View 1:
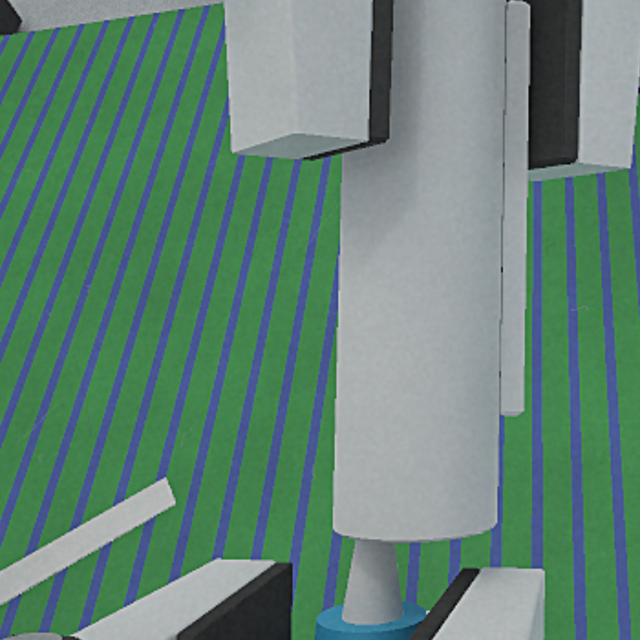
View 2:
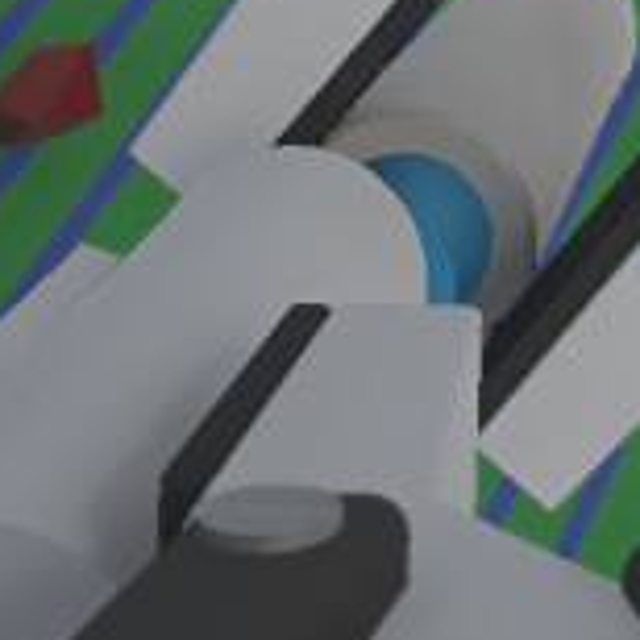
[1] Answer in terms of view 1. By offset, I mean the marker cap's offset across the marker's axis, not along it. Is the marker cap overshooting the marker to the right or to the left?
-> right
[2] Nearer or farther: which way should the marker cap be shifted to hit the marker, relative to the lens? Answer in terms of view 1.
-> Farther
